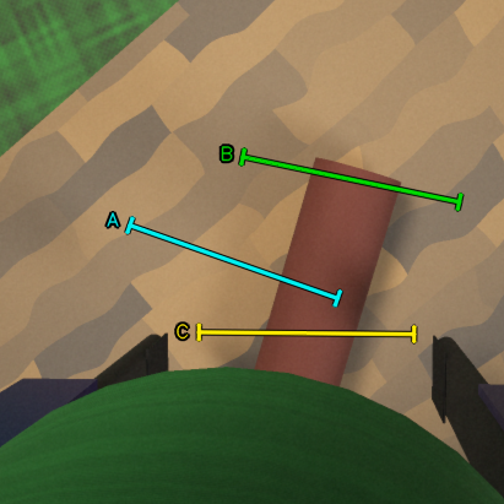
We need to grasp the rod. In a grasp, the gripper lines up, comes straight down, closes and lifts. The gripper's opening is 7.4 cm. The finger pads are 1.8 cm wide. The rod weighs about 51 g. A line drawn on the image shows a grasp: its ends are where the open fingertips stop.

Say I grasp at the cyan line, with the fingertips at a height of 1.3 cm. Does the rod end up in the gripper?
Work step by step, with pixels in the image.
Open fingertips: (129, 225) and (337, 298)
Way in: a finger hits the rod at (329, 334).
Answer: No.
